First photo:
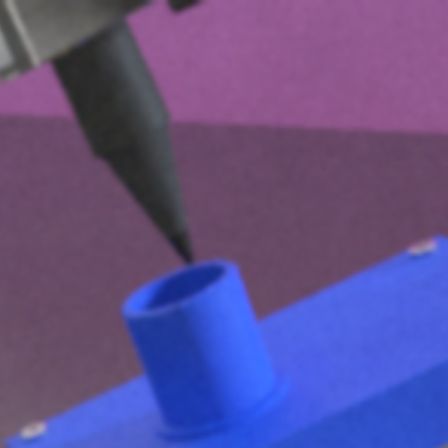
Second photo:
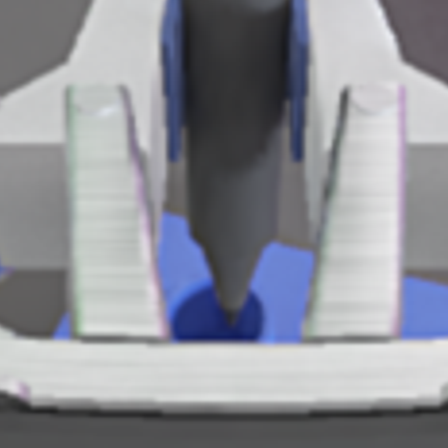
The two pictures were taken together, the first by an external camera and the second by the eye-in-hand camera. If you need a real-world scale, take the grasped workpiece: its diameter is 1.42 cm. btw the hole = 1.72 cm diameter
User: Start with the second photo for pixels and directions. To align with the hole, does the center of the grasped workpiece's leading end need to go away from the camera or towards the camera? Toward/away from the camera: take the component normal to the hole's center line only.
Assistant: Away
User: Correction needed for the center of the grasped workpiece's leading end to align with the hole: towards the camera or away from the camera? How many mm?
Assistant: Away, 2.8 mm
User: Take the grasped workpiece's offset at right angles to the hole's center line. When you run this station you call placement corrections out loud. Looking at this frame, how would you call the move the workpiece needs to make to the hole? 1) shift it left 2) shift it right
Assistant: 1
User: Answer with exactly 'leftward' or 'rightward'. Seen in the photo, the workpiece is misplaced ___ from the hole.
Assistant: rightward
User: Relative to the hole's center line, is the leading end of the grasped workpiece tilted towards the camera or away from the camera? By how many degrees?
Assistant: Towards, 11°
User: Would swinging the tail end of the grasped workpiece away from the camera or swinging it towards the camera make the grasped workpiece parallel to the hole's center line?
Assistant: Towards
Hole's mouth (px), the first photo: (177, 287)
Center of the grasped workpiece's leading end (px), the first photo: (191, 264)
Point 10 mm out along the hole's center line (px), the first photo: (157, 234)
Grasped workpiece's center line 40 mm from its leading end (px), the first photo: (90, 45)
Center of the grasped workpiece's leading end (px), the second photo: (231, 322)
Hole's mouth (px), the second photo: (216, 317)
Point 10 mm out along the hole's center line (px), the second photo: (215, 288)
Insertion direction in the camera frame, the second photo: [0.00, 0.73, 0.69]
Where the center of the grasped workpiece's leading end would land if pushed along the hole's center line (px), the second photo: (231, 331)
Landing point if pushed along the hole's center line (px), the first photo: (197, 281)
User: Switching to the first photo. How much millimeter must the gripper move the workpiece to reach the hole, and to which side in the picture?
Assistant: 3.6 mm to the left
